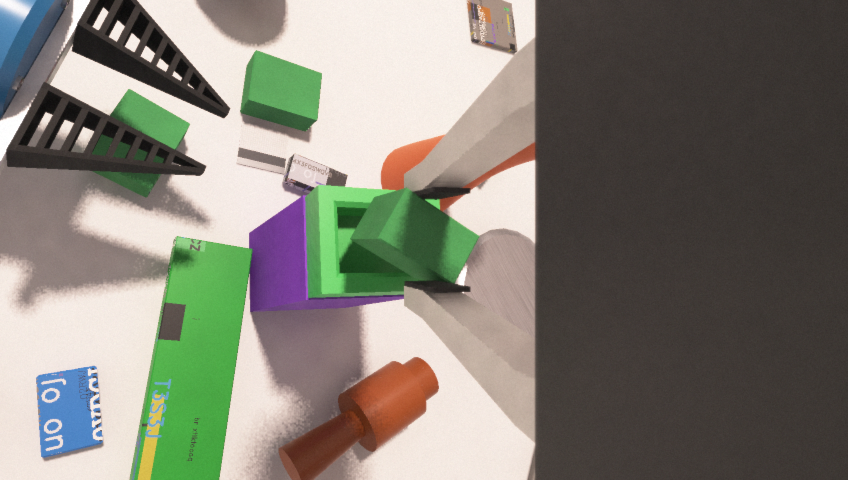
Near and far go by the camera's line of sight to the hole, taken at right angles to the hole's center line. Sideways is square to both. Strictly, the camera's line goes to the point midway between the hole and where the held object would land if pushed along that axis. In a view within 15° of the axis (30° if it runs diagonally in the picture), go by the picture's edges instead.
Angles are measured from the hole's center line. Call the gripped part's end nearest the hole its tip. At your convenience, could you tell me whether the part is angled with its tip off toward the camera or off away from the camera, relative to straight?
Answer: Away

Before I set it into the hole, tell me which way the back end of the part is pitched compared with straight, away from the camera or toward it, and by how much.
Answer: Toward the camera by 10°

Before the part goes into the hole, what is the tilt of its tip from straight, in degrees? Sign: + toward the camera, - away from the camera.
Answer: -10°

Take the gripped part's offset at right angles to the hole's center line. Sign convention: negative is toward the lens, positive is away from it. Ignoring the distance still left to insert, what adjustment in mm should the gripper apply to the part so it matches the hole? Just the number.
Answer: -2.2

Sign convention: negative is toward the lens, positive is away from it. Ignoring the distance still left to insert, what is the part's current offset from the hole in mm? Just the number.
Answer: 2.2

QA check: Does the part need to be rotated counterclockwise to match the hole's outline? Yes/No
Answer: Yes

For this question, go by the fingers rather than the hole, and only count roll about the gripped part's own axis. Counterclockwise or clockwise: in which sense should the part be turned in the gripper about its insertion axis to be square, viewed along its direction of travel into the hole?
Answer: Counterclockwise

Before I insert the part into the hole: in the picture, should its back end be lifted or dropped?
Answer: Lifted

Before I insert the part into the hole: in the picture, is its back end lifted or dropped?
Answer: Dropped

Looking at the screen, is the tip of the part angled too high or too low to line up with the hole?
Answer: Too high
